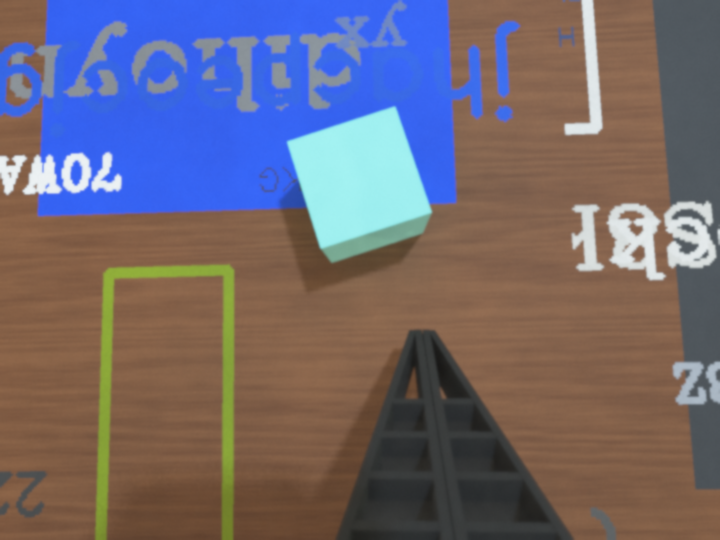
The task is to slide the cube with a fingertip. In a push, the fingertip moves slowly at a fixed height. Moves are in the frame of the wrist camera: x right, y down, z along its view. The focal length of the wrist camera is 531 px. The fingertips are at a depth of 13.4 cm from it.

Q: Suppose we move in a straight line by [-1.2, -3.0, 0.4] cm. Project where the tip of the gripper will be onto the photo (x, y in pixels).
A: [374, 226]

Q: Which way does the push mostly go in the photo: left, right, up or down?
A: up

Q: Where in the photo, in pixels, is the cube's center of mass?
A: [360, 191]

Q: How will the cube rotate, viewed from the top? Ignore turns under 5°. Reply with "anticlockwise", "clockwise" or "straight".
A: straight
